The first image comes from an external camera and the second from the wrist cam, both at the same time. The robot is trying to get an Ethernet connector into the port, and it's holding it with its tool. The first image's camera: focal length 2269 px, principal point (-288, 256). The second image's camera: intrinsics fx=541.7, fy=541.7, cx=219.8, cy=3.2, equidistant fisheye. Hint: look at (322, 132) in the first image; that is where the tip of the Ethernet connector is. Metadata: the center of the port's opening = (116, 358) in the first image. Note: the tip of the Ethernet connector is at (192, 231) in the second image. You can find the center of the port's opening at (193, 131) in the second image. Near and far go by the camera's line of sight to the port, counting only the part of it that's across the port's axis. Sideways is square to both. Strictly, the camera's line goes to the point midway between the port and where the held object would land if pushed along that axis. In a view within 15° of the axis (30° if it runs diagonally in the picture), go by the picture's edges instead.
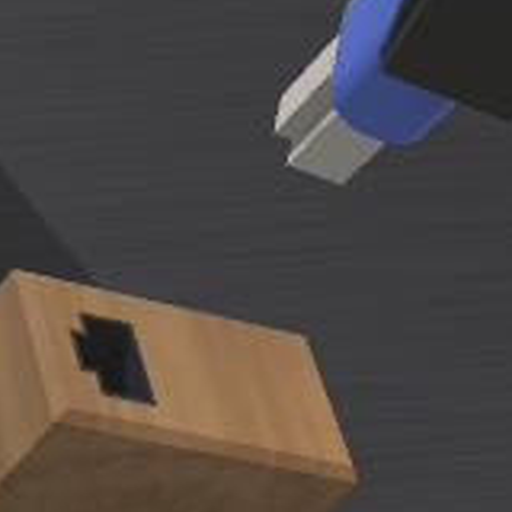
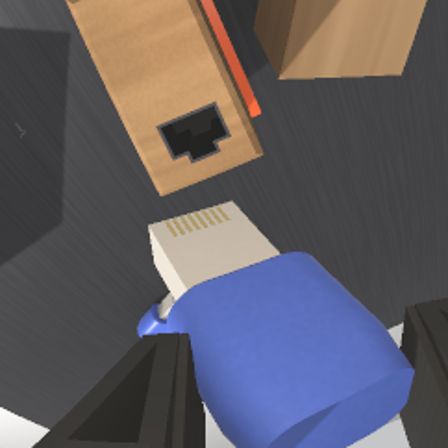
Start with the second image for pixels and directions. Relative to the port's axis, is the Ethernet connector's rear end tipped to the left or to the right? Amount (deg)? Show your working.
Leading end at (192, 231)
30 mm back along its center line: (317, 395)
If it were straight, that would be at (191, 395)
The difference has a component of 130.7 px to the right
At about 11.48 px/mm, that's 130.7 / 11.48 = 11.4 mm
Its rear end leans asin(11.4 / 30) = 22° that way, so its leading end points to the left
=> right, 22°
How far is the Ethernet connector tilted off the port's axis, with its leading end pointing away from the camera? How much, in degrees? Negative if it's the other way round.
-7
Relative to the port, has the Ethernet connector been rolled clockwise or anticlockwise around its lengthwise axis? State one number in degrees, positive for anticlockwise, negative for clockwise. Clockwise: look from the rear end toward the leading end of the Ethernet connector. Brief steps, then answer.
Across its leading end, its midline runs from (150, 243) to (232, 219)
Matched to the port, that would run from (154, 253) to (230, 209)
So it's rolled about 18° clockwise
=> -18
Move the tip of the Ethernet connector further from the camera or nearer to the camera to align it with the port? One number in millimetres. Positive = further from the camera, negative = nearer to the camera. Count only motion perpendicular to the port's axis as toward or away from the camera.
0.0
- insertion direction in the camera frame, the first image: [-0.43, 0.63, 0.65]
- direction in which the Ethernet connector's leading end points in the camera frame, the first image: [-0.20, 0.40, 0.89]
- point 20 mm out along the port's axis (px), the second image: (193, 168)
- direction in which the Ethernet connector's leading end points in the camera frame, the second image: [-0.41, -0.19, 0.89]
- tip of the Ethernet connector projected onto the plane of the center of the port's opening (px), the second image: (193, 131)
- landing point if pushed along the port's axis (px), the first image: (116, 358)
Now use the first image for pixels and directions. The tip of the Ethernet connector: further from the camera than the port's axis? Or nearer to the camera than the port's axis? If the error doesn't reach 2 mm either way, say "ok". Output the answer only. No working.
ok
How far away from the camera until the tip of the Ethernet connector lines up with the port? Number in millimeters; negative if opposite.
0.0
